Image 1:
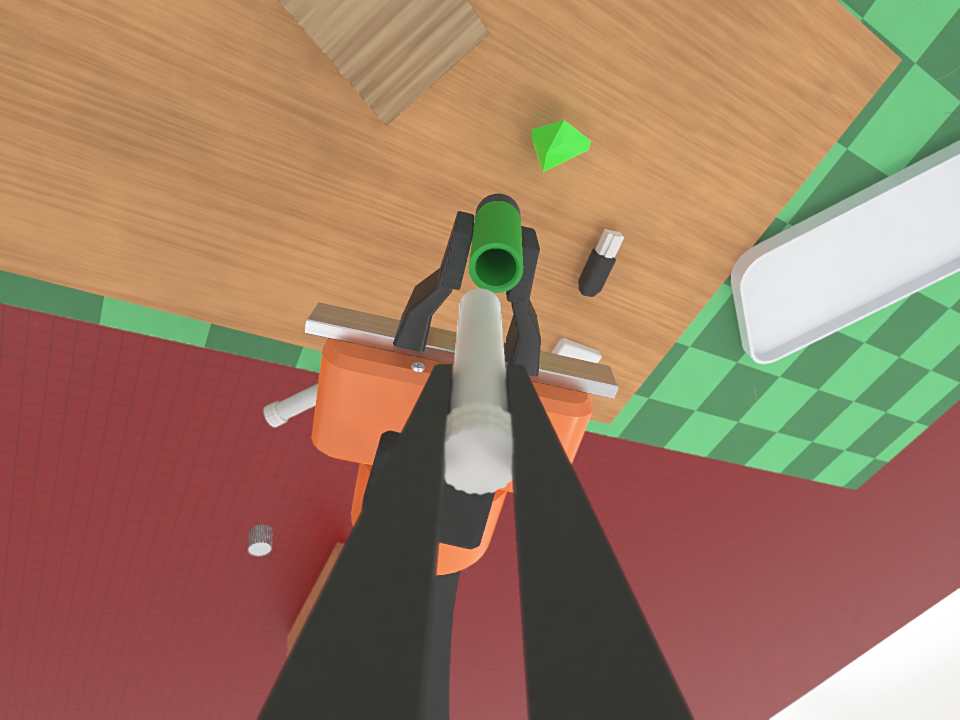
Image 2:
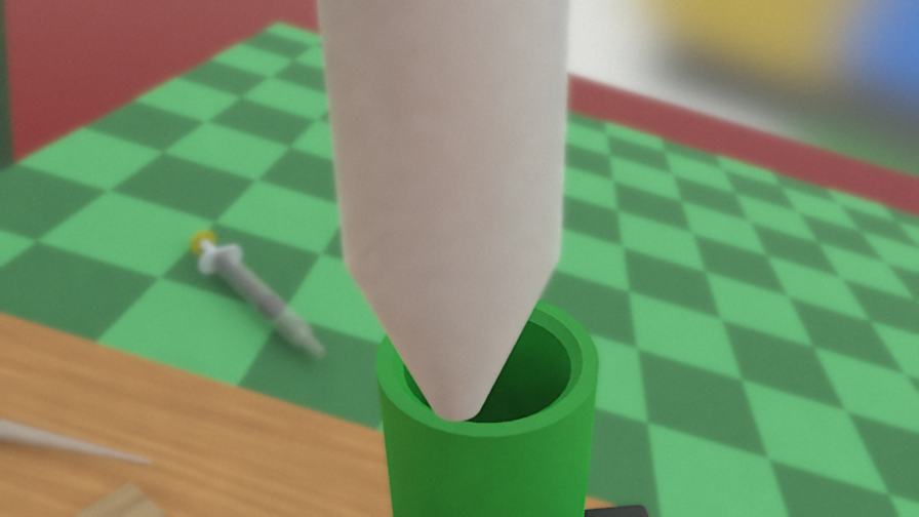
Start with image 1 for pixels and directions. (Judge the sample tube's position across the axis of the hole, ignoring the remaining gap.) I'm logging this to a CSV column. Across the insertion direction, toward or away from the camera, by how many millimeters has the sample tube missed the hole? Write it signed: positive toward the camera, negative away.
-8

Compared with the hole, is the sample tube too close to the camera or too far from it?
Too far

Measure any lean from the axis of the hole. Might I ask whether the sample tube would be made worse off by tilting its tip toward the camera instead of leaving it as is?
No

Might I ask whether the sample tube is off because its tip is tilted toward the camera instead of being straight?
No

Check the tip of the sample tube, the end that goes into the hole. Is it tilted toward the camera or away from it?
Away from it

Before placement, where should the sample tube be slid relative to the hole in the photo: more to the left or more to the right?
It should be slid more to the right.

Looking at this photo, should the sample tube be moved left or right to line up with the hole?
It should be moved right.

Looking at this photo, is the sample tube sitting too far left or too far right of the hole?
It's sitting too far left.

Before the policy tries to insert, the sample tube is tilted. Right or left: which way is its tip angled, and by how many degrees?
Left, 2 degrees
